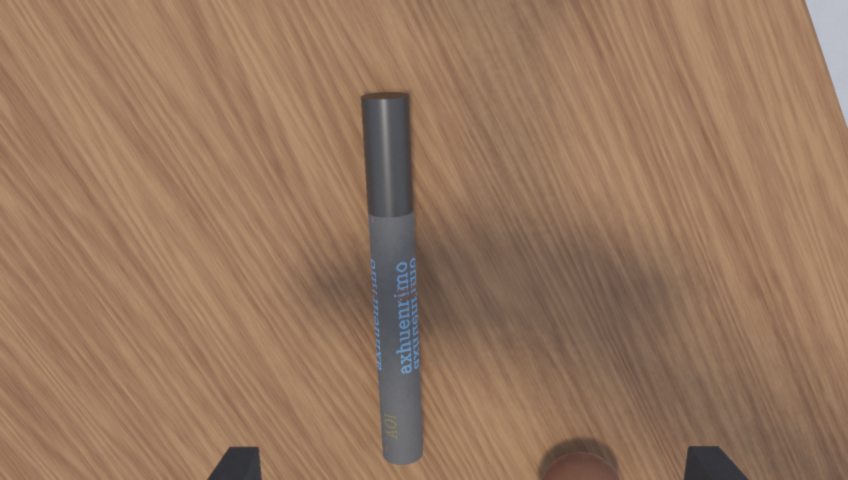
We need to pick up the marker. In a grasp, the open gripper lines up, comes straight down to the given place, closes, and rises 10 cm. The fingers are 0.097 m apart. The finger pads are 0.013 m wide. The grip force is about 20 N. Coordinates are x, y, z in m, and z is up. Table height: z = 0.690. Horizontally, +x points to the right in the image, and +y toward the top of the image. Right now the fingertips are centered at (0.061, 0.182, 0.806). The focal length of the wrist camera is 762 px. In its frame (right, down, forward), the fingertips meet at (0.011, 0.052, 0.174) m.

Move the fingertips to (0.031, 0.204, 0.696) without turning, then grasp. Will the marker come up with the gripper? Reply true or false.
true

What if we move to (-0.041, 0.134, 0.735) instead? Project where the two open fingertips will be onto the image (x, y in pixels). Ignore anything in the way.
(11, 458) and (297, 458)

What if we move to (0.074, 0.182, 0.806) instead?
(316, 467) and (741, 467)
